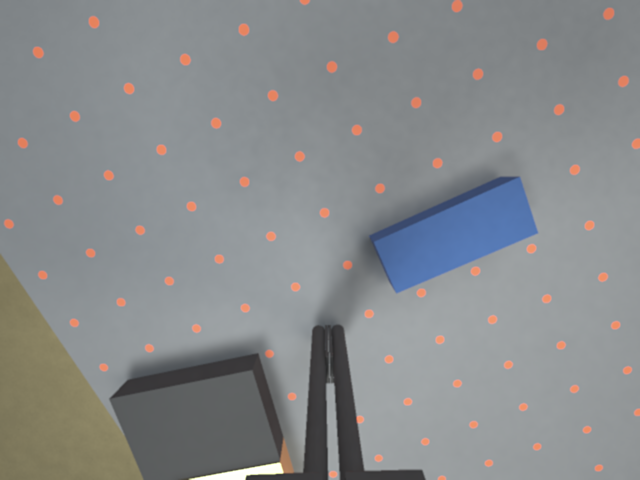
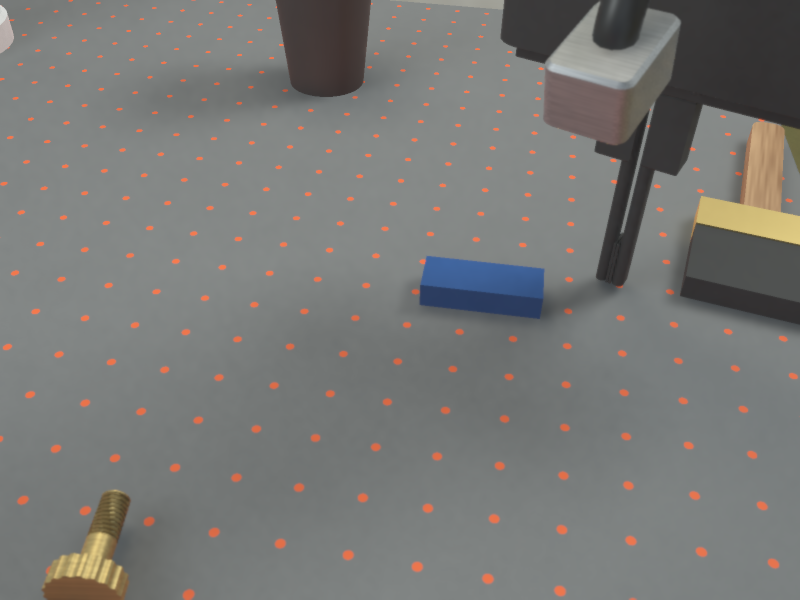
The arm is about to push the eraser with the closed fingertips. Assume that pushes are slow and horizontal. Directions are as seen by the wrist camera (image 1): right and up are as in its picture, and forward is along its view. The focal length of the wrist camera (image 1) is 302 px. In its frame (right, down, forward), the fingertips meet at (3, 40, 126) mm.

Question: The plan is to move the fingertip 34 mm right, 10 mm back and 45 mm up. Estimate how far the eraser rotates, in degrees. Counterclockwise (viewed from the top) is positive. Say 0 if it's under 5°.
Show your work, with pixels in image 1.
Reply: The push goes from (328, 336) to (416, 228).
In image 1, it goes mostly up.
The center of mass is at (448, 234).
The push's line passes left of the center of mass.
Pushing up, left of the center of mass, turns it clockwise.
Answer: -17

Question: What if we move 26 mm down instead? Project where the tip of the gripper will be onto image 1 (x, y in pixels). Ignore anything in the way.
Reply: (328, 399)

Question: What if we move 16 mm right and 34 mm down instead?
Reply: (366, 416)

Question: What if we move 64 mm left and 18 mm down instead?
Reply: (174, 378)
